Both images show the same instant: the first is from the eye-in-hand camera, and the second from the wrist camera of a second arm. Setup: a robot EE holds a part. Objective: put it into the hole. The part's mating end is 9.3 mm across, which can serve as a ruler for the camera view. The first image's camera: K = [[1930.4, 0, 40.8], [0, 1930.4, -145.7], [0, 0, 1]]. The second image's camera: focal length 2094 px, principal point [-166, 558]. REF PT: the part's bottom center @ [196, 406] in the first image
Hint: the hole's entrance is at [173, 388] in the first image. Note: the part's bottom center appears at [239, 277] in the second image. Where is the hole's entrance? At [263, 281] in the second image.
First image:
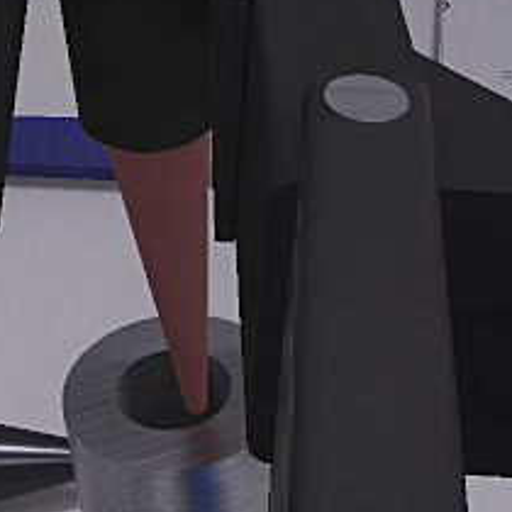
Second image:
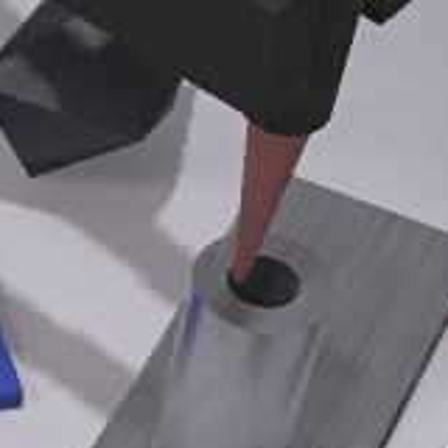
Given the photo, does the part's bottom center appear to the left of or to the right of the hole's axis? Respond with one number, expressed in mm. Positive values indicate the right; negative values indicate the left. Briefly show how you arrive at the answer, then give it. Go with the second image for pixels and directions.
Bottom at [239, 277], hole at [263, 281]
Gap along the axis ≈ 0.2 mm
Pushed straight in, it lands at [239, 278]
Its miss has a component of 23.8 px to the left
Scale that way ≈ 6.95 px/mm
Offset = 23.8 / 6.95 = 3.4 mm
So: -3.4
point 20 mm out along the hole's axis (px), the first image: [146, 213]
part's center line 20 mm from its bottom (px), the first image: [170, 228]
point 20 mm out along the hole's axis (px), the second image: [291, 179]
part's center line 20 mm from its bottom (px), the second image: [266, 175]
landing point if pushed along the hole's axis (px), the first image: [196, 407]
